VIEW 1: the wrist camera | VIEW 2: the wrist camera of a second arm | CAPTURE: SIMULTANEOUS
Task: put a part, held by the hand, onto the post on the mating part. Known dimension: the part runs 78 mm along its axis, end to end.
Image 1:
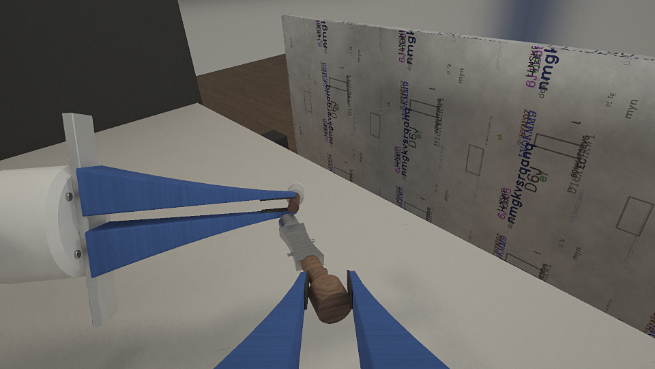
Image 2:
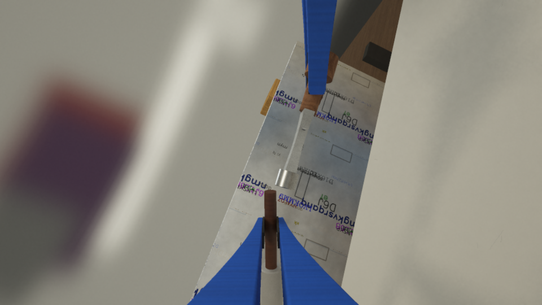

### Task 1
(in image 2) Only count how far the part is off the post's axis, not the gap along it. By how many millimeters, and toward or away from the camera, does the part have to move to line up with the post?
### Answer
3.7 mm away from the camera.
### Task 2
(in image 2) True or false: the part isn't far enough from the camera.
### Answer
True
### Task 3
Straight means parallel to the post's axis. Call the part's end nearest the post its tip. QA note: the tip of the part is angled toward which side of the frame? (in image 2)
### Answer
Left
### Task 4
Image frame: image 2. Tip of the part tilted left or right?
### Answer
Left
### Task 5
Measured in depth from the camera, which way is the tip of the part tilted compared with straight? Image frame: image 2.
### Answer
Toward the camera
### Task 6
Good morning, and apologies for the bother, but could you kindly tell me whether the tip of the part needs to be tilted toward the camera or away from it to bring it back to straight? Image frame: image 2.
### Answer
Away
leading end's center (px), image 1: [287, 221]
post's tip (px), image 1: [293, 207]
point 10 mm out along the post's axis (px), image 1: [292, 210]
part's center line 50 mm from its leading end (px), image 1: [314, 270]
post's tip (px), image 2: [270, 191]
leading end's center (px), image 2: [284, 188]
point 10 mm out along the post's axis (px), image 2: [270, 174]
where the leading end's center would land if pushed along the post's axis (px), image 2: [284, 193]
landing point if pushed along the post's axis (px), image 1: [287, 220]
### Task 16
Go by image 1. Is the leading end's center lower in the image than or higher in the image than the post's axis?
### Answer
lower
